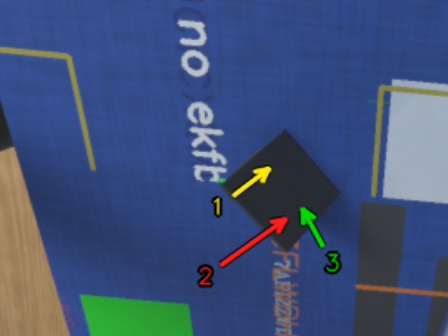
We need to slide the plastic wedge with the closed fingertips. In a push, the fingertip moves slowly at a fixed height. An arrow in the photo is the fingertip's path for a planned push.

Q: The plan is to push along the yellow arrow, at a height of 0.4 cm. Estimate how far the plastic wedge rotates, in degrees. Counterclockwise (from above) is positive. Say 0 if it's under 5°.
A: -38

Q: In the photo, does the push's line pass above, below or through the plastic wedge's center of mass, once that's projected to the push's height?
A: Above it

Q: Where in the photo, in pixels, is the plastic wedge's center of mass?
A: [282, 189]

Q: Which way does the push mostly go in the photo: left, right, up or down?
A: right
